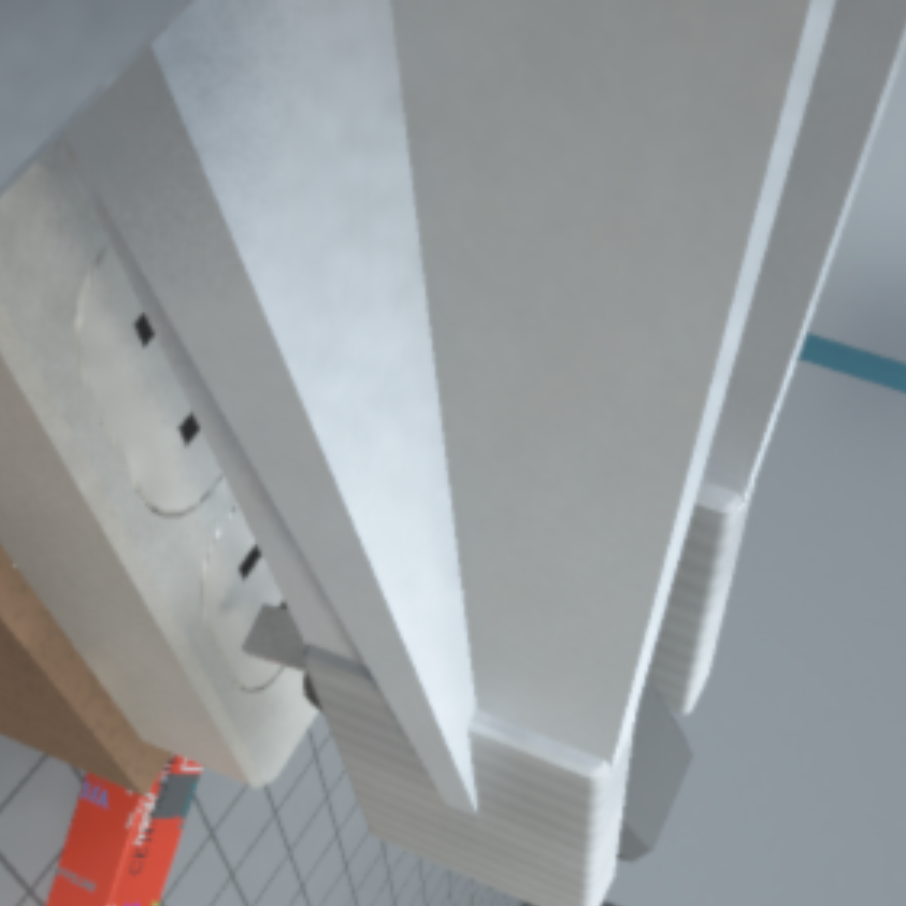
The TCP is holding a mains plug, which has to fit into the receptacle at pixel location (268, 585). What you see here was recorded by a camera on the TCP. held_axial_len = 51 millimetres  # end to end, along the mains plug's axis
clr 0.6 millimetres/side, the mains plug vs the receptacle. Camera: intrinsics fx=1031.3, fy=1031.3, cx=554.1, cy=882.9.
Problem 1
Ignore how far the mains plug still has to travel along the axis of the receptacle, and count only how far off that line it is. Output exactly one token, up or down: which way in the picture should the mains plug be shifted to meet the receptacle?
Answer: up
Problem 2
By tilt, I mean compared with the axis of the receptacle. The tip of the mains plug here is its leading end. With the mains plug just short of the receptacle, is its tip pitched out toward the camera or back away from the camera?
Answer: Back away from the camera
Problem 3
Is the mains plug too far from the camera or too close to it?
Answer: Too close to the camera, by 10.1 mm.
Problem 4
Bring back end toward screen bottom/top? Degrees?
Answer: Toward screen bottom, 4.4°
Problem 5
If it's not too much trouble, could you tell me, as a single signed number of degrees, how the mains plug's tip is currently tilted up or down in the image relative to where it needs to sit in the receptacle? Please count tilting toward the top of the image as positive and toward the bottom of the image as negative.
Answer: -4.4°
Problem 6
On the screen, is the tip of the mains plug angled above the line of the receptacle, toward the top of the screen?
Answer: No
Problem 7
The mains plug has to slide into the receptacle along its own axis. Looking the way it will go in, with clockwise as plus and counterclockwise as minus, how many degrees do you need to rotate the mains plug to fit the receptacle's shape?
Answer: +14.1°
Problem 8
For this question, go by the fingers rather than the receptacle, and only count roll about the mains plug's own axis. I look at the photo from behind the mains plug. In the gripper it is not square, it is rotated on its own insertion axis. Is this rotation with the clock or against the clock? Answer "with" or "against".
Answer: against
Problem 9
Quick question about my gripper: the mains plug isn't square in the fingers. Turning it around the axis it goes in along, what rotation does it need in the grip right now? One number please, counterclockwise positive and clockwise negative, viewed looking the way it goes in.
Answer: -13.6°
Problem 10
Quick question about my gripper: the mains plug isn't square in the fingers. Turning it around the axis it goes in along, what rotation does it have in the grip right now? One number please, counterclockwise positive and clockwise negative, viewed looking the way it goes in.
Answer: 13.6°
